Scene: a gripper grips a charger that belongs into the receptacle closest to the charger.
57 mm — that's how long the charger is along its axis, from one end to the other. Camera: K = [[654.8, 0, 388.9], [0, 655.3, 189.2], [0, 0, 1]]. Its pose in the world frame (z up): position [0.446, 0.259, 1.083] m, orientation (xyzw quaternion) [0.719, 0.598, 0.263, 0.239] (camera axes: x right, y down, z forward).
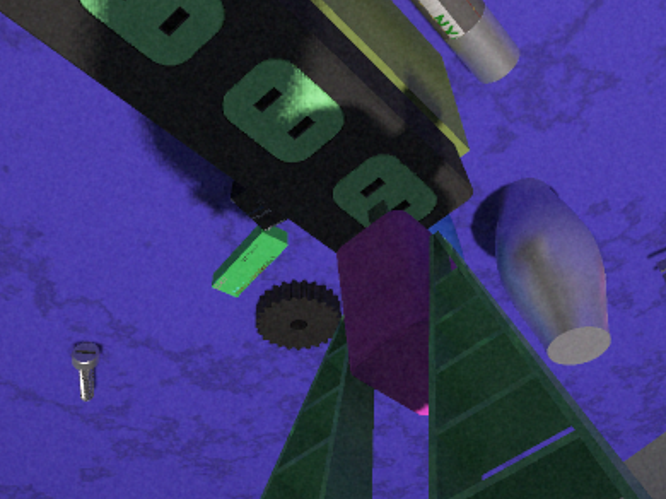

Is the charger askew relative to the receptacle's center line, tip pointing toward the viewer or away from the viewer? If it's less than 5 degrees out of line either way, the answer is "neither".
neither
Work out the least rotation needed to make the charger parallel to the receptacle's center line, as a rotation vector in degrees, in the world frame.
[0, 0, 0]
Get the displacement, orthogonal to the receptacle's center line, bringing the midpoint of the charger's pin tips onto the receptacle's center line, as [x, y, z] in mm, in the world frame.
[-0.1, 0.0, 0.0]
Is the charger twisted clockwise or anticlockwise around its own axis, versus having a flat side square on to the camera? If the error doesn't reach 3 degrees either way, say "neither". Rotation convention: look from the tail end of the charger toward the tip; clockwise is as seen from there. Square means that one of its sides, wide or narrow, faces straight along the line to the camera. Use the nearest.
anticlockwise
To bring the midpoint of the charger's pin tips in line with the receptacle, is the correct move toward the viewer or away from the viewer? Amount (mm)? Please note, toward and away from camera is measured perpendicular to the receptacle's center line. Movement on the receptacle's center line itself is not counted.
0.1 mm toward
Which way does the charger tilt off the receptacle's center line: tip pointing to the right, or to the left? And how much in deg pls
0.2 degrees right
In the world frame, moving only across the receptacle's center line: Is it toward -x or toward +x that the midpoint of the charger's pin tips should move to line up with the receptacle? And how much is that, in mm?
0.1 mm -x
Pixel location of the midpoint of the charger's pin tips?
(390, 217)
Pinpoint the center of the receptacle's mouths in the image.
(385, 198)
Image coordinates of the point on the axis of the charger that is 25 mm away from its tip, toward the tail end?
(403, 276)
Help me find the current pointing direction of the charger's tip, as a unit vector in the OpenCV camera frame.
[-0.15, -0.61, 0.78]
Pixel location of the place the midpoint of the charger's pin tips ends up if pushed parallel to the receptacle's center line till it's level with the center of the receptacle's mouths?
(385, 198)
